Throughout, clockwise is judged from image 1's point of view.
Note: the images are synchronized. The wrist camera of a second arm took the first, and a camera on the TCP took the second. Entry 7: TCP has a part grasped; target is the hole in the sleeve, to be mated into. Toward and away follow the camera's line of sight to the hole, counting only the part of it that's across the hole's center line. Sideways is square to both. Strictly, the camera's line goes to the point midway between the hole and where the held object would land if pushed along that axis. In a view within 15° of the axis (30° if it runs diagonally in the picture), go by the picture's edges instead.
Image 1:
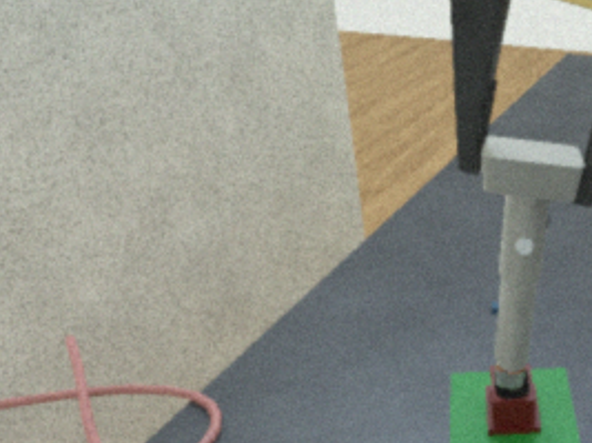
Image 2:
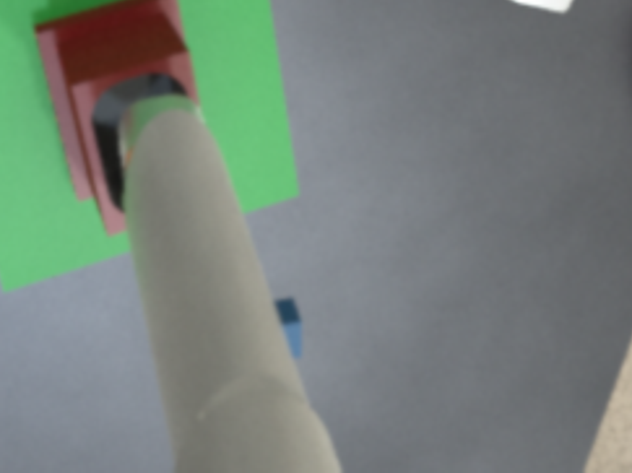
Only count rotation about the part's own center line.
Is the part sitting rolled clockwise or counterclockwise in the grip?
Counterclockwise
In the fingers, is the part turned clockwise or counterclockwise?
Counterclockwise
